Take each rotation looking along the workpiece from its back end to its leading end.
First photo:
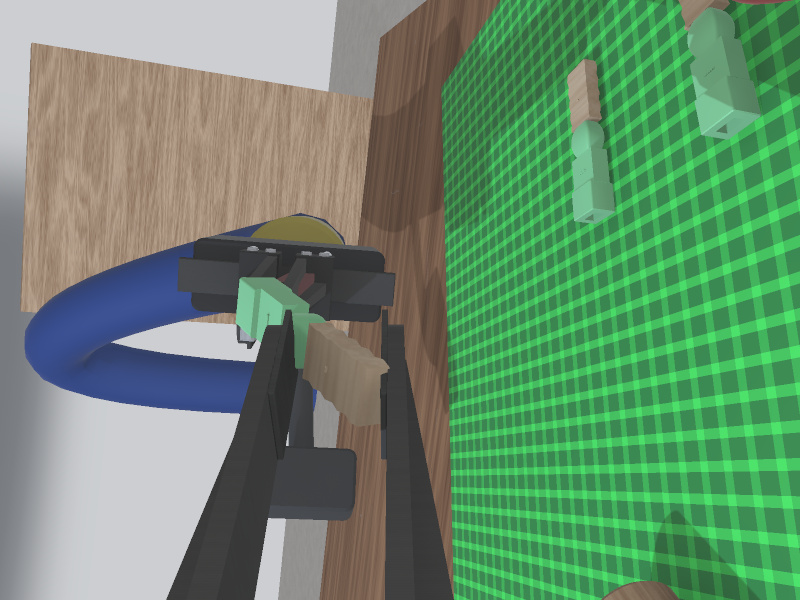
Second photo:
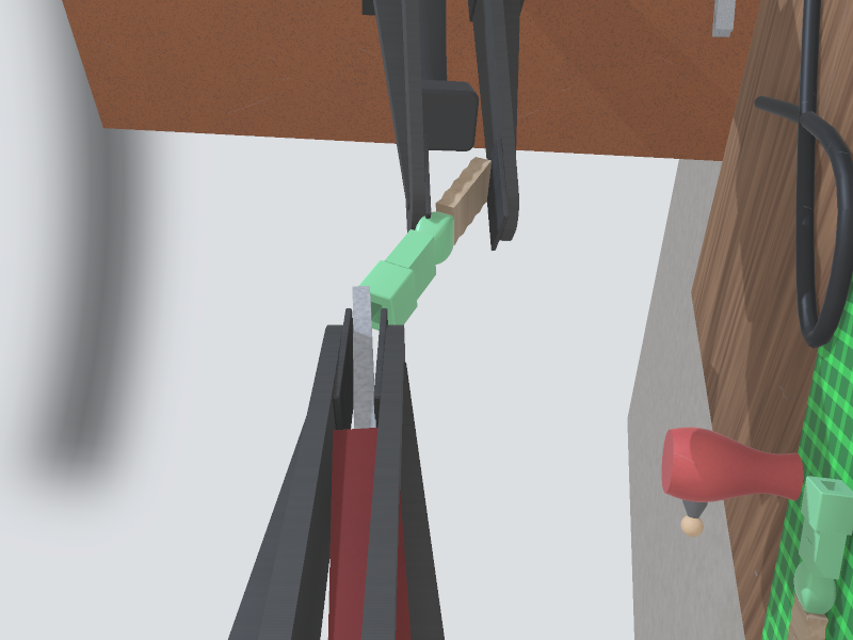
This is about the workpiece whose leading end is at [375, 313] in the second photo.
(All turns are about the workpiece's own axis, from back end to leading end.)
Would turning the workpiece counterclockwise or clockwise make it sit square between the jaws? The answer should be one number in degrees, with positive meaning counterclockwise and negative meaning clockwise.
10

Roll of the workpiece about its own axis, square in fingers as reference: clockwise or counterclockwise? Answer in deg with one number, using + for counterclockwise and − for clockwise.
-10

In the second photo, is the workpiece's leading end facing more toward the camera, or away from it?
Toward

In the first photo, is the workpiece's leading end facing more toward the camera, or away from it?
Away
